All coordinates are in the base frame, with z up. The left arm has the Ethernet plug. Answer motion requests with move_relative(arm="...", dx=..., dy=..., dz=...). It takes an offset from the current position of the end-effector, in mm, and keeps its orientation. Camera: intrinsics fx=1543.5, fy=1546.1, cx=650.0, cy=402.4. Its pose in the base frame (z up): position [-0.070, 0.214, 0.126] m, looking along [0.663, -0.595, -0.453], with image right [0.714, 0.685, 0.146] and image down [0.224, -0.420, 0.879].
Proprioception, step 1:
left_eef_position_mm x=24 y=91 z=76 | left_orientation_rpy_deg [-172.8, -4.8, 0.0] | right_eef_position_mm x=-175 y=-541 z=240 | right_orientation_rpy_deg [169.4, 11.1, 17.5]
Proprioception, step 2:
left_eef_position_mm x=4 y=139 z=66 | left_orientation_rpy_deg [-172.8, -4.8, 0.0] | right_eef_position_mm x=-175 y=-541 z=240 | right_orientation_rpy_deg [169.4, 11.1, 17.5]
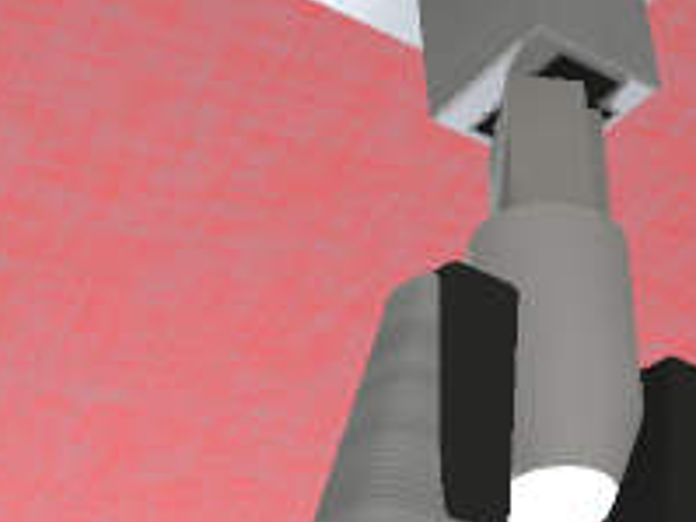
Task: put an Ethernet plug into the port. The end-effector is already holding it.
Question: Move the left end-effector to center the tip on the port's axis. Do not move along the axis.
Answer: move_relative(arm="left", dx=0, dy=2, dz=0)

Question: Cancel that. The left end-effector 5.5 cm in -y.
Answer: move_relative(arm="left", dx=0, dy=-55, dz=0)
